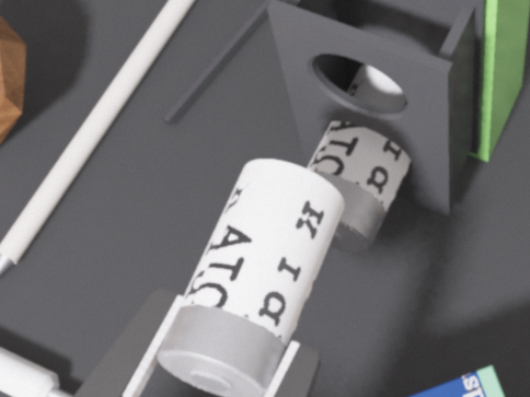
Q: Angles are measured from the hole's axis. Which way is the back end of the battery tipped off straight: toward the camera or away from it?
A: The back end is tipped toward the camera.
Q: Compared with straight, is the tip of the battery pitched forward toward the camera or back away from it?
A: The tip is pitched back away from the camera.
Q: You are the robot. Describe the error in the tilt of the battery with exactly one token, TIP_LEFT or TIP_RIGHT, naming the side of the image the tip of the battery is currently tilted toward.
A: TIP_LEFT
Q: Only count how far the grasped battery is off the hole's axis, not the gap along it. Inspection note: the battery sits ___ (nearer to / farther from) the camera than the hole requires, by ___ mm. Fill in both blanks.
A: Nearer to, 8.2 mm
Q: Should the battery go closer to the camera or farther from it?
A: Farther
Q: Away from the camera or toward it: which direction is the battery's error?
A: Toward the camera.
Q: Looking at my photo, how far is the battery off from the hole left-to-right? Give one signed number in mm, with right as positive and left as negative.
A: -2.4 mm
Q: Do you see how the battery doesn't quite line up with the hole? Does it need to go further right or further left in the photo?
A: It needs to go further right.
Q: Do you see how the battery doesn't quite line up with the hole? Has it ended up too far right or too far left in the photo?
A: It's ended up too far left.
